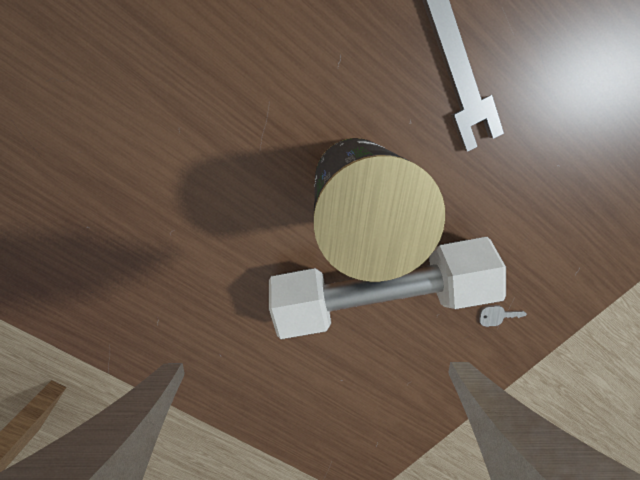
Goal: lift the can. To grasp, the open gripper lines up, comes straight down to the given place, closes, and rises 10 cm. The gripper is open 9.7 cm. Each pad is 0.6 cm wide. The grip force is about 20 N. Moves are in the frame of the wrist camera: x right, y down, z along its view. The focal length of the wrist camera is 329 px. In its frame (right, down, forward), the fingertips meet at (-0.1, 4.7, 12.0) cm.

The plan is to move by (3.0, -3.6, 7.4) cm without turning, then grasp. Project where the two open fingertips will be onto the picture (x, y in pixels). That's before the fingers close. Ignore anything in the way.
(286, 258) and (450, 258)

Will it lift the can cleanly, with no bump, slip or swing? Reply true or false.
false
